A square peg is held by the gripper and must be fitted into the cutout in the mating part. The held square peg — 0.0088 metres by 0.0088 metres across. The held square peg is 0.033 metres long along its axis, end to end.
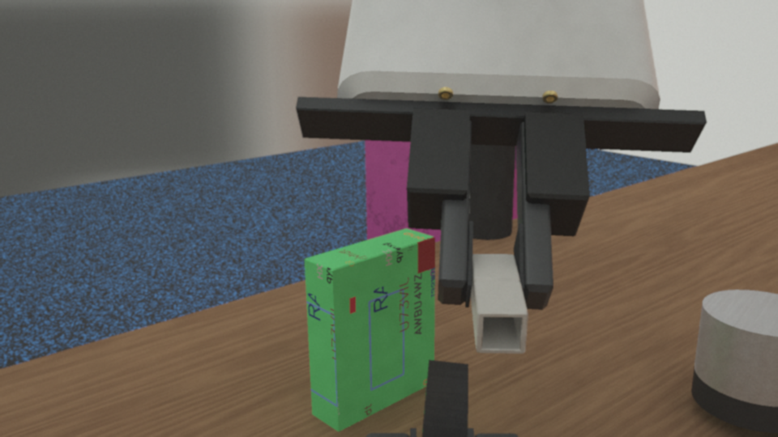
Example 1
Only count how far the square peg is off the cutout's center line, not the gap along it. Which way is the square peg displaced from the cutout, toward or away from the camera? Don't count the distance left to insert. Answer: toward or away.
toward
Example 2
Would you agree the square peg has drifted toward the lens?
Yes
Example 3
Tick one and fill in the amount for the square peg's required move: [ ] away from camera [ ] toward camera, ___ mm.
Away from camera, 8.1 mm
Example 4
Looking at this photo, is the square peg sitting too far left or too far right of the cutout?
It's sitting too far left.
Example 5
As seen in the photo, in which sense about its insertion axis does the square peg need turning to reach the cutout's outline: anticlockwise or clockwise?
anticlockwise
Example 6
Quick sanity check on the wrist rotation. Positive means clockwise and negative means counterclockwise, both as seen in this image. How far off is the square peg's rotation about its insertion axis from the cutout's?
4°
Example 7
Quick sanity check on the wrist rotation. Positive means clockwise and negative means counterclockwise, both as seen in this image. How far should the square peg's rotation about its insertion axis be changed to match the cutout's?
-4°
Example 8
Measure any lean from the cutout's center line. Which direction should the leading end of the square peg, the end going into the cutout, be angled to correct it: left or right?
left
